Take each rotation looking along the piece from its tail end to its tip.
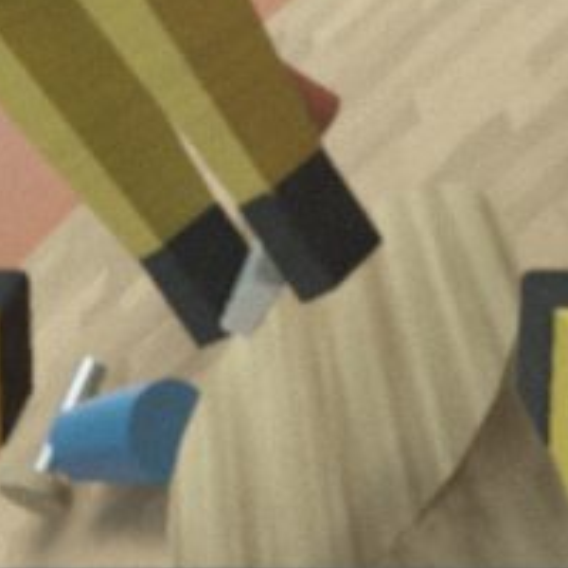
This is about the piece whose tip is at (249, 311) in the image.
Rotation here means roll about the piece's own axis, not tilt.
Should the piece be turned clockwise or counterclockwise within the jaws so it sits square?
counterclockwise

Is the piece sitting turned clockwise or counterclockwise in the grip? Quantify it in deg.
clockwise, 23.3°
